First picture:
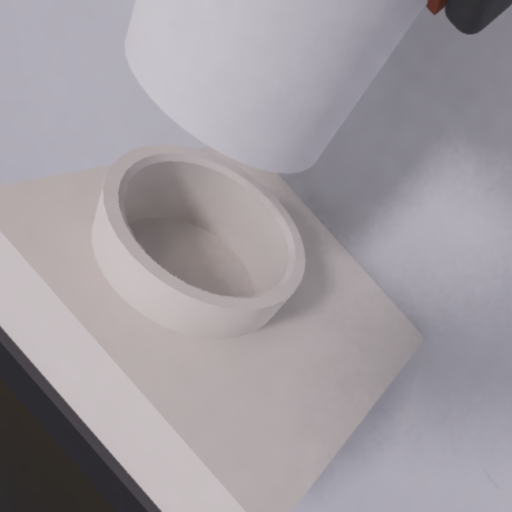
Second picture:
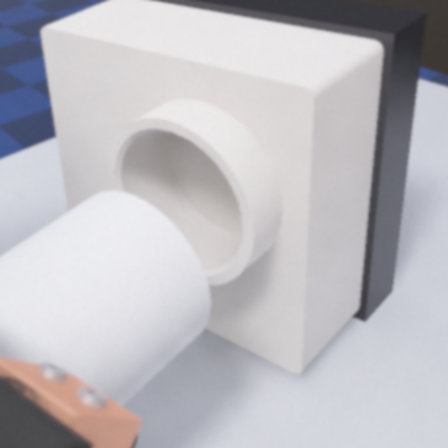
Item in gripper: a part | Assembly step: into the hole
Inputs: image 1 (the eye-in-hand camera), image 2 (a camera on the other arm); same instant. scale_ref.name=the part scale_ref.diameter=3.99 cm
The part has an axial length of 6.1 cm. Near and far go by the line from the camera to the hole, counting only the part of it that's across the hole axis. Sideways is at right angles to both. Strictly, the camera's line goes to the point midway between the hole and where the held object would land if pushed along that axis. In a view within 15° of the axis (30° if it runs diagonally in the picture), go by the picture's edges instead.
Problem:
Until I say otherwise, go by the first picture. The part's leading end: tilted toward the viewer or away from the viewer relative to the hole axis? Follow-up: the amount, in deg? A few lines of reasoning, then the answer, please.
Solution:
Leading end at (233, 96)
10 mm back along its center line: (256, 47)
If it were straight, that would be at (255, 47)
The difference has a component of 0.4 px away from the viewer
At about 2.21 px/mm, that's 0.4 / 2.21 = 0.2 mm
Its back end leans asin(0.2 / 10) = 1° that way, so its leading end points toward the viewer
Final answer: 1 degree toward
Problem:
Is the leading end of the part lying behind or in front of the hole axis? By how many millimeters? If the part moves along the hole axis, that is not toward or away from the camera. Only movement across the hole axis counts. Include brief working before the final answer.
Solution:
The first picture: leading end at (233, 96), hole at (216, 221)
The second picture: leading end at (140, 267), hole at (175, 204)
Let g be the gap along the axis, d the offset away from the first picture's camera, and s the offset to the right in the first picture
s ≈ -8.4 mm
In the first picture it looks 22.5 mm out along the axis: 0.77 g + 0.64 d + 0.03 s = 22.5
In the second picture it looks 7.4 mm across the axis (down is positive): 0.97 d - 0.25 s = 7.4
Solving: g = 25.0 mm, d = 5.5 mm
Final answer: 5.5 mm behind
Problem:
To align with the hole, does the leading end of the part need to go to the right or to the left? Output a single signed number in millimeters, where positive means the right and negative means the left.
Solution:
8.4
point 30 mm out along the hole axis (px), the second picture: (94, 261)
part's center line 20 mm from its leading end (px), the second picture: (79, 315)
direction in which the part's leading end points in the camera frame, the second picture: [0.67, -0.44, 0.59]
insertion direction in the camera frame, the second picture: [0.68, -0.43, 0.60]
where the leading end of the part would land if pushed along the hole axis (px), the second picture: (206, 218)
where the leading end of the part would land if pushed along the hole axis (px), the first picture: (190, 189)
